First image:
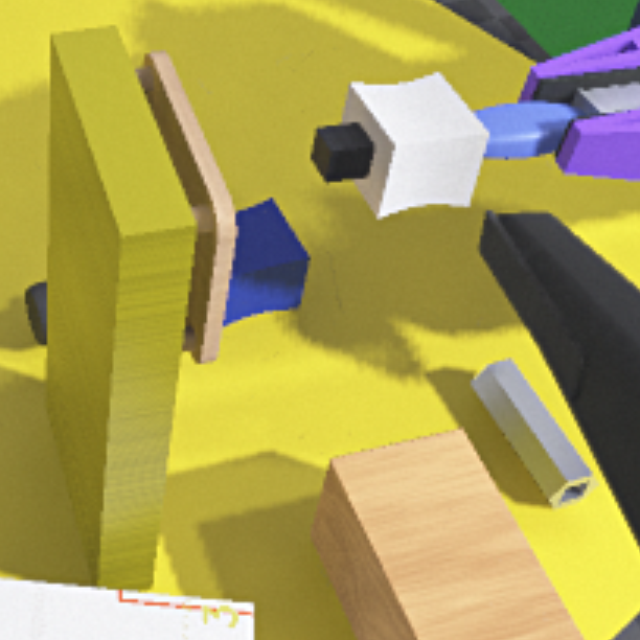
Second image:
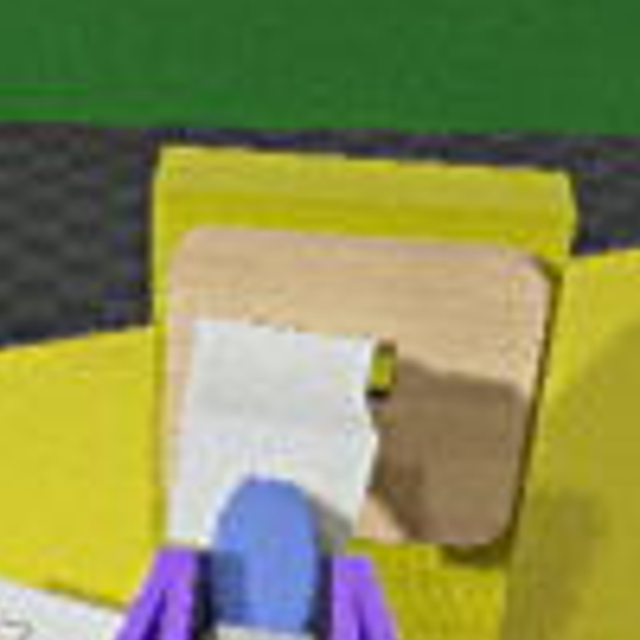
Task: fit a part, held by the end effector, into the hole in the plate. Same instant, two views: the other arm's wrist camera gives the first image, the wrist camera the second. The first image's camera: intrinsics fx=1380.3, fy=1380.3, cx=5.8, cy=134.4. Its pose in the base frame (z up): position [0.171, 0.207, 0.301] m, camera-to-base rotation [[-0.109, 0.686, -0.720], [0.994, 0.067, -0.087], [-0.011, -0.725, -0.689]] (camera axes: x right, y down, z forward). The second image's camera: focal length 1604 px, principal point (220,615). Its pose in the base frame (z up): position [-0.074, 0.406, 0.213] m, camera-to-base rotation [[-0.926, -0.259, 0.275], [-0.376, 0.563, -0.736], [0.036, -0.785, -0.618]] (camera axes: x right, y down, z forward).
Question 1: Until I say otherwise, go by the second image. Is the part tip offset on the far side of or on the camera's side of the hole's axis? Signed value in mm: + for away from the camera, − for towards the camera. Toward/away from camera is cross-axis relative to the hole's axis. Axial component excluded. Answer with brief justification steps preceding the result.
The second image: tip at (277,353), hole at (361,369)
The first image: tip at (320,155), hole at (187,181)
Let g be the gap along the axis, d the offset away from the second image's camera, and s the offset to the right in the second image
s ≈ -10.8 mm
In the second image it looks -1.9 mm out along the axis: 0.49 g + 0.87 d + 0.04 s = -1.9
In the first image it looks 25.2 mm out along the axis: 0.97 g - 0.19 d - 0.17 s = 25.2
Solving: g = 21.4 mm, d = -13.7 mm
Answer: -13.7
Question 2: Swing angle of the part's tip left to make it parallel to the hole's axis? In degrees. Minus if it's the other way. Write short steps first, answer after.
Tip at (277,353)
30 mm back along its center line: (267,505)
If it were straight, that would be at (262,491)
The difference has a component of 5.9 px right
At about 9.45 px/mm, that's 5.9 / 9.45 = 0.6 mm
Its tail end leans asin(0.6 / 30) = 1° that way, so its tip points left
Answer: -1
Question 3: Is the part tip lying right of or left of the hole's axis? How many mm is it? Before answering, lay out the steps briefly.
Tip at (277,353), hole at (361,369)
Gap along the axis ≈ 21.5 mm
Pushed straight in, it lands at (286,273)
Its miss has a component of 81.0 px left
Scale that way ≈ 7.53 px/mm
Offset = 81.0 / 7.53 = 10.8 mm
Answer: Left, 10.8 mm
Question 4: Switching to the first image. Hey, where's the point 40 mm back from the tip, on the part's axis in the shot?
(513,131)
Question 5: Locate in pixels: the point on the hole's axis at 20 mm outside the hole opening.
(284,166)
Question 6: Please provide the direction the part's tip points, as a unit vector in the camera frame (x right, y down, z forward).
[-0.98, 0.11, -0.19]
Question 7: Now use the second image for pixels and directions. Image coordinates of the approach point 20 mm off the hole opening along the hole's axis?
(359,448)
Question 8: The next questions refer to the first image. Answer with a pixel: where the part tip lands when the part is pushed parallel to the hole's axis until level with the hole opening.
(210,171)
